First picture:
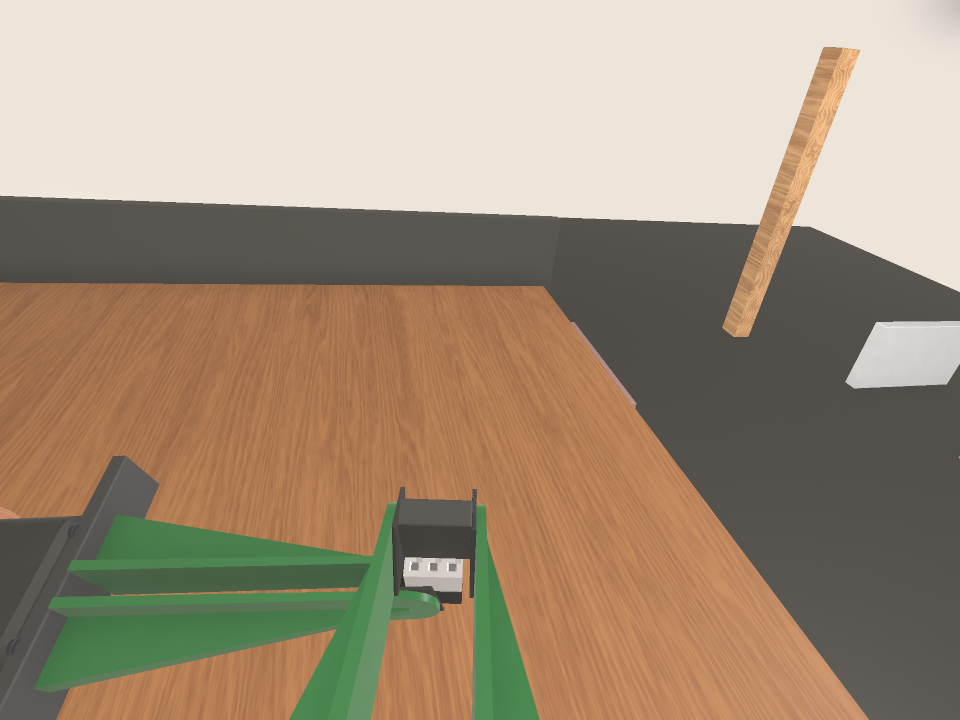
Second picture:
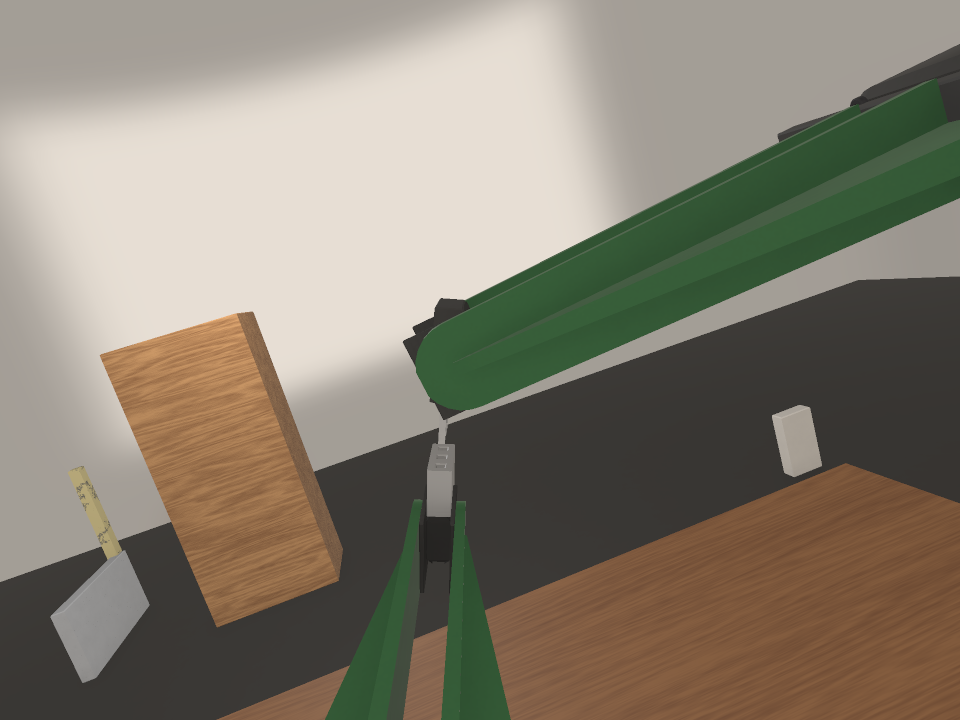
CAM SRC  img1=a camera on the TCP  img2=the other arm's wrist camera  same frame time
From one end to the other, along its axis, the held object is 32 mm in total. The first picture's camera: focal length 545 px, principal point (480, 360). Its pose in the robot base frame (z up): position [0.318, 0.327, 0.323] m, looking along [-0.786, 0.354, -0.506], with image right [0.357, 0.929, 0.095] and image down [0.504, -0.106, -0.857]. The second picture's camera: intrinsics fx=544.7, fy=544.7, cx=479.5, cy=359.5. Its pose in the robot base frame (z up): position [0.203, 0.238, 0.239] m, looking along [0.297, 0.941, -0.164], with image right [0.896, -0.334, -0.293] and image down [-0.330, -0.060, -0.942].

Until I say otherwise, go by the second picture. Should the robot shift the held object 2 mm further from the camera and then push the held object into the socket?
No. That move goes the wrong way. Tilt the held object's rear end 2.2° to the left, pivoting on its tip. Move the held object 2 mm nearer to the camera. Then push it straight in.
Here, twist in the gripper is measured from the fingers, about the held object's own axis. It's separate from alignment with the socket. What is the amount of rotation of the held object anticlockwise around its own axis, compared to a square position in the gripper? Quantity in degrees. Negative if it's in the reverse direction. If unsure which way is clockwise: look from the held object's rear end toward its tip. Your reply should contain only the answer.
0.0
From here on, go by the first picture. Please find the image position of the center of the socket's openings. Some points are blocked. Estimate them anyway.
(433, 566)
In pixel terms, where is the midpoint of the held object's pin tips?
(438, 560)
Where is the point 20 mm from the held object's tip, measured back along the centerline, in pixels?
(436, 531)
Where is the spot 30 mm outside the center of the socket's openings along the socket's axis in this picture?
(429, 519)
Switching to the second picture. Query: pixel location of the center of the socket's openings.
(441, 456)
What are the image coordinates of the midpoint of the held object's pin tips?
(443, 434)
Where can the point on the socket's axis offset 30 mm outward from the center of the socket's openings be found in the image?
(443, 333)
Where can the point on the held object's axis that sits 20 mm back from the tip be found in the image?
(447, 353)
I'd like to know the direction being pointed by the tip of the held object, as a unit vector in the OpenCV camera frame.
[-0.07, 0.97, 0.23]
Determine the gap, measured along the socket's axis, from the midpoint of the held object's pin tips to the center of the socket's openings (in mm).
5
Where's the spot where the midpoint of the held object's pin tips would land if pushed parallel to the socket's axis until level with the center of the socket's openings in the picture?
(442, 453)
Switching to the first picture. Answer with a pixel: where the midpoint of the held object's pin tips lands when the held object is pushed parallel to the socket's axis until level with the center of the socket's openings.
(439, 566)
